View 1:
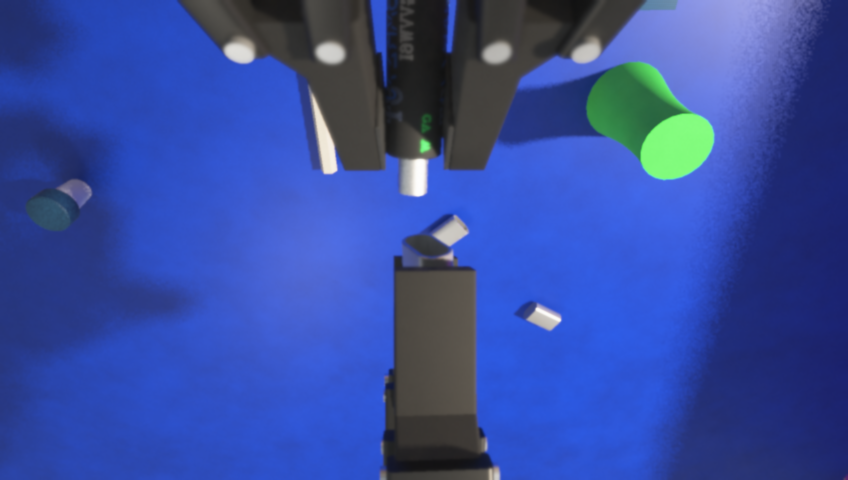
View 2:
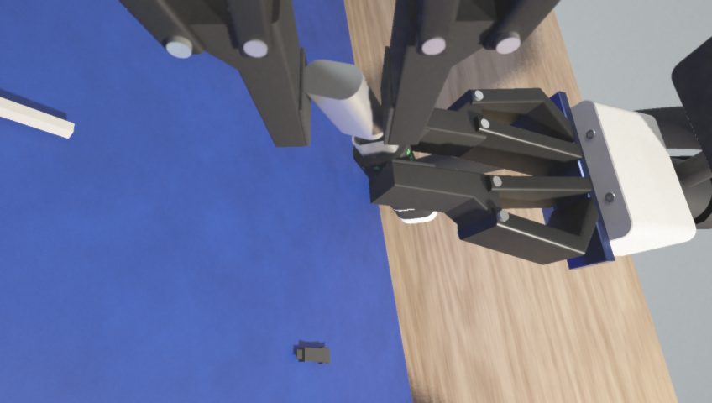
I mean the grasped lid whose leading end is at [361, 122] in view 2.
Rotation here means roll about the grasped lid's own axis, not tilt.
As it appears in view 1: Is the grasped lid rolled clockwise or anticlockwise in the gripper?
Anticlockwise

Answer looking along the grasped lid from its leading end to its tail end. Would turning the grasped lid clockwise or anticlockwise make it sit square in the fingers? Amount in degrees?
24° clockwise

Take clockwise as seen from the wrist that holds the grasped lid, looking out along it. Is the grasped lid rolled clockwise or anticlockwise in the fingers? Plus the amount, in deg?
24° clockwise

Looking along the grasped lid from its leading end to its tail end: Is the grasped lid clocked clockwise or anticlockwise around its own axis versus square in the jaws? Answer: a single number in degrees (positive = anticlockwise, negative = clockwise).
24
